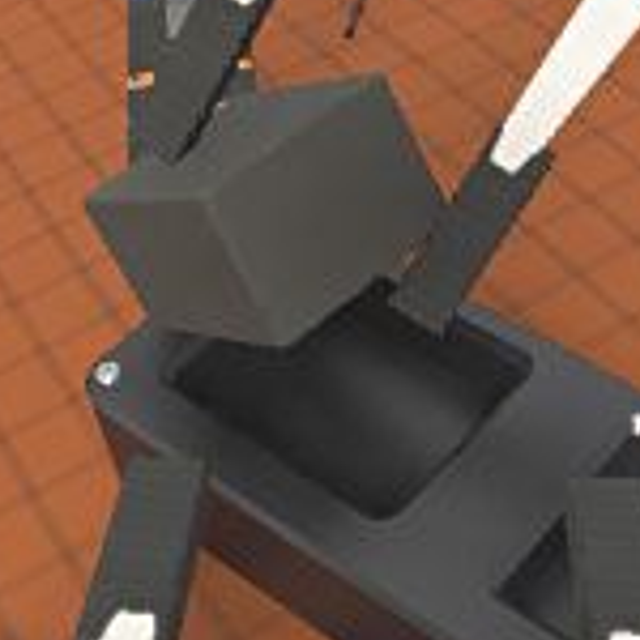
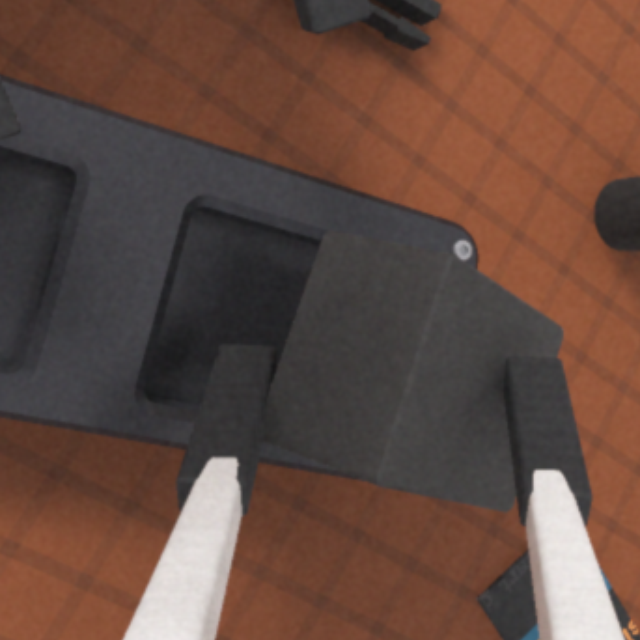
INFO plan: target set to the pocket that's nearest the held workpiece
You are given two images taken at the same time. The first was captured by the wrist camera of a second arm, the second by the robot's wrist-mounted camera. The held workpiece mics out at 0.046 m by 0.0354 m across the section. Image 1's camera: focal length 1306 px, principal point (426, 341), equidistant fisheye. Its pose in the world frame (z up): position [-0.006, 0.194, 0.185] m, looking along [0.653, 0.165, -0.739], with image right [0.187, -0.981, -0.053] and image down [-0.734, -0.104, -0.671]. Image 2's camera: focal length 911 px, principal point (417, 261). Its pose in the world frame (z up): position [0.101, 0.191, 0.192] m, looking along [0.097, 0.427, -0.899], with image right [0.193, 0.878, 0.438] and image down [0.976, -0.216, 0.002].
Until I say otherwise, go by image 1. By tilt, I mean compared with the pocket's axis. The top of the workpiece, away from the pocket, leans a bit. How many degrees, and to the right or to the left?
18° to the left

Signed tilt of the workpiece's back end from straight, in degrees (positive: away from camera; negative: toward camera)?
+25°

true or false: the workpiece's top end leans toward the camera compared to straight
false

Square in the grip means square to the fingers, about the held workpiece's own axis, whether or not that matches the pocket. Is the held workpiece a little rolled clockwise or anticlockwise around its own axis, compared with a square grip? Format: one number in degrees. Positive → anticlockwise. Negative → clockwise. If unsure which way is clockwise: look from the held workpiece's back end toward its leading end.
-27

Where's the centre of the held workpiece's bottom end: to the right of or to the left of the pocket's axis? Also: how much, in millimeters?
left, 5 mm

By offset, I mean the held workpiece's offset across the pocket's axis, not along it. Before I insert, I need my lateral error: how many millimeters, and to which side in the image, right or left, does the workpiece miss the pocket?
5 mm, left

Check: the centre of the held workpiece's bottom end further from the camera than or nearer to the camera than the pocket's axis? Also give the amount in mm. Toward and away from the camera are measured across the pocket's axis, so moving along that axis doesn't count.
further, 9 mm

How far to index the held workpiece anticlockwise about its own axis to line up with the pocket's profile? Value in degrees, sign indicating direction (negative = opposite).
6
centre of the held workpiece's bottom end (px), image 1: (295, 275)
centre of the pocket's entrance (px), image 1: (343, 368)
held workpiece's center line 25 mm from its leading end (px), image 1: (221, 139)
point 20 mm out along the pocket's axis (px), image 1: (329, 281)
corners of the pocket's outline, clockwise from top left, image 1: (164, 373), (310, 246), (527, 363), (383, 514)
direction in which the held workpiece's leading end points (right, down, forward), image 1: [0.42, 0.82, 0.39]
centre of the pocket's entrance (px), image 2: (293, 330)
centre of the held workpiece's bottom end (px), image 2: (366, 361)
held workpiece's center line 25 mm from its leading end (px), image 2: (484, 396)
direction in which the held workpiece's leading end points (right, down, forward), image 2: [-0.81, -0.17, 0.56]
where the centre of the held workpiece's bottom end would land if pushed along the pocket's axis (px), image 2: (339, 354)
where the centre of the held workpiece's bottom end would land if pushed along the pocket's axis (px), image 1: (305, 332)
